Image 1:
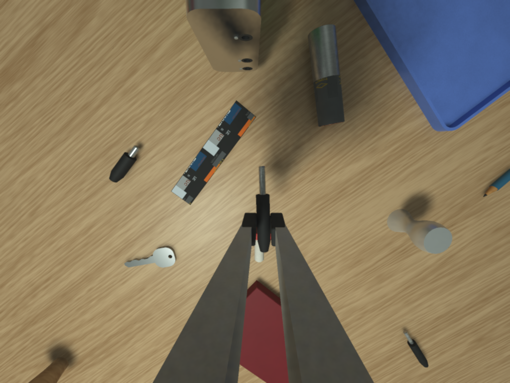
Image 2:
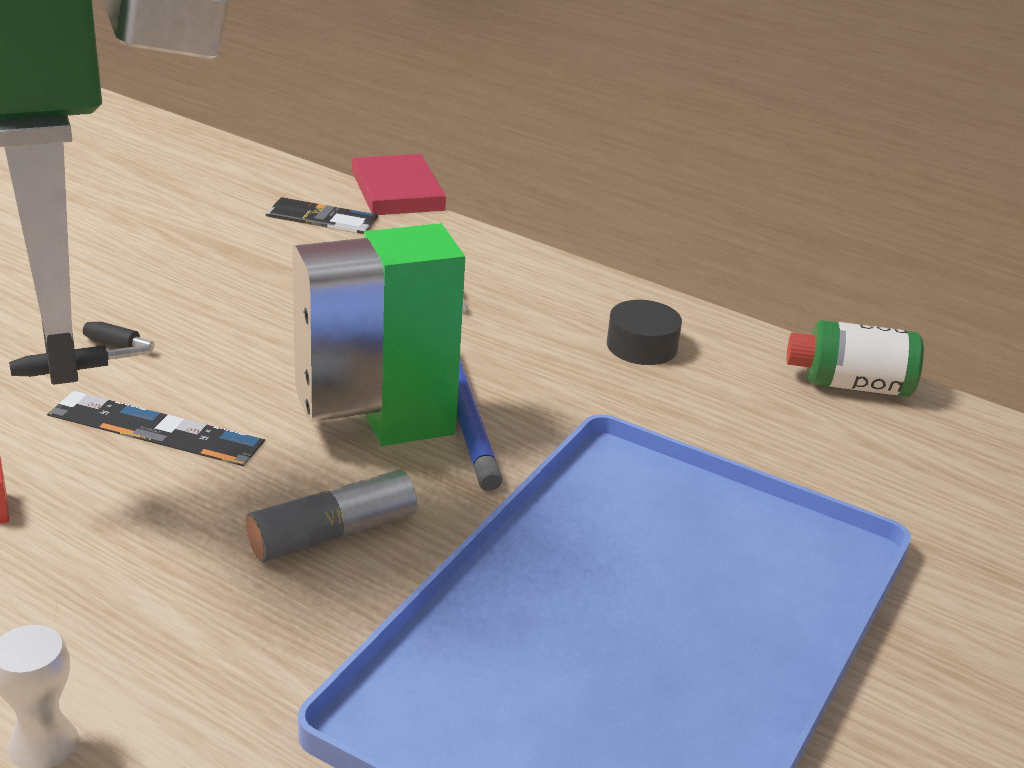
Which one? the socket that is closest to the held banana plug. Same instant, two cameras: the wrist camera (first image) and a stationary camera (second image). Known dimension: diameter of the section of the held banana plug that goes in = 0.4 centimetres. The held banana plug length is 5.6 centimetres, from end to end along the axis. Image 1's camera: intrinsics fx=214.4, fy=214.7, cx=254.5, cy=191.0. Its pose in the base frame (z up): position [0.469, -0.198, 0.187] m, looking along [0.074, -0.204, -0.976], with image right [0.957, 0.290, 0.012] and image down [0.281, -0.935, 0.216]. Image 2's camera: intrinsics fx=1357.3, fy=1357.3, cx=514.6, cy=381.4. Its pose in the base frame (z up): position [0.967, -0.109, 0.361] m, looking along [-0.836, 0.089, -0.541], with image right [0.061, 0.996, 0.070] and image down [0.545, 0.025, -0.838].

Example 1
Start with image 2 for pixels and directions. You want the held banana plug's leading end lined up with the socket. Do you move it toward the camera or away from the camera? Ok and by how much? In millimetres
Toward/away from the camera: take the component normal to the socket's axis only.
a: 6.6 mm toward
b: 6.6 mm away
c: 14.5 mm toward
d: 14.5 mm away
b
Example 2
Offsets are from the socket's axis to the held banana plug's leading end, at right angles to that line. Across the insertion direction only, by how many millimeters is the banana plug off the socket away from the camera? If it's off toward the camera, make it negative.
-6.6 mm
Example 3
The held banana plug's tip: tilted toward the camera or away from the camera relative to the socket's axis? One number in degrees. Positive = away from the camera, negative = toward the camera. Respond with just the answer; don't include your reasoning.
1.4
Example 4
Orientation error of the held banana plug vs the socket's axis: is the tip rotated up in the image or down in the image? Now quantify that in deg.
0.7° up
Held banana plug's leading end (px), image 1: (261, 165)
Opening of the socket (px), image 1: (245, 37)
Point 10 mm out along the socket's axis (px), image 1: (245, 58)
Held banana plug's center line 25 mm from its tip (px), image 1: (263, 205)
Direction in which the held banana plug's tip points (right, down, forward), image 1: [-0.04, -0.98, -0.22]
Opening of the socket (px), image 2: (306, 316)
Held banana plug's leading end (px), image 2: (151, 349)
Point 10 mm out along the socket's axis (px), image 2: (283, 318)
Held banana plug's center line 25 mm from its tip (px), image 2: (88, 357)
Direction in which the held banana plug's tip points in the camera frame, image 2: [0.92, -0.15, 0.36]
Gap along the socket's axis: 67.7 mm
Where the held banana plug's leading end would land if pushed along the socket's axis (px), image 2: (311, 328)
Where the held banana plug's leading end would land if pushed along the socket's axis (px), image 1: (261, 38)
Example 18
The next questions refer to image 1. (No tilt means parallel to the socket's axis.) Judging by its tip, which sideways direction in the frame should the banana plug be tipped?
Right
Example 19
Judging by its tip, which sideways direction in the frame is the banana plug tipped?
Left
